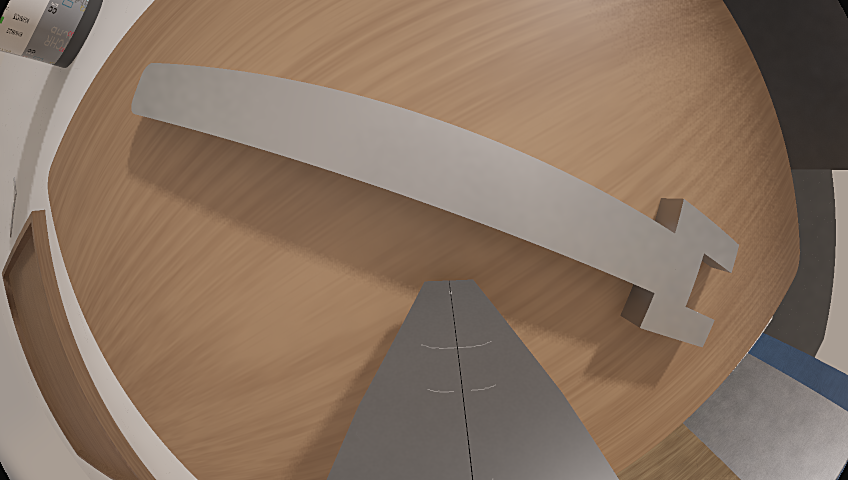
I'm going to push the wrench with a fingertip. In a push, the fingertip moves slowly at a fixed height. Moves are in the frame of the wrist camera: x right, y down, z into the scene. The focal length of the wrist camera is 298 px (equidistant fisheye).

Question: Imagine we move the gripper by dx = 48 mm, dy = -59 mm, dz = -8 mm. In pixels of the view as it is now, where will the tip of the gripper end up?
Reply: [586, 115]

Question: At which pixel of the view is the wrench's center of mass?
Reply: [488, 184]

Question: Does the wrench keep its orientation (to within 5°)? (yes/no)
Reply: no

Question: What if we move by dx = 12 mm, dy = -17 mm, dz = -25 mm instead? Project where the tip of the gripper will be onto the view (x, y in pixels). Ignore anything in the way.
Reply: [507, 239]

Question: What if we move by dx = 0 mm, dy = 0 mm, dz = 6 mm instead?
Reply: [446, 291]
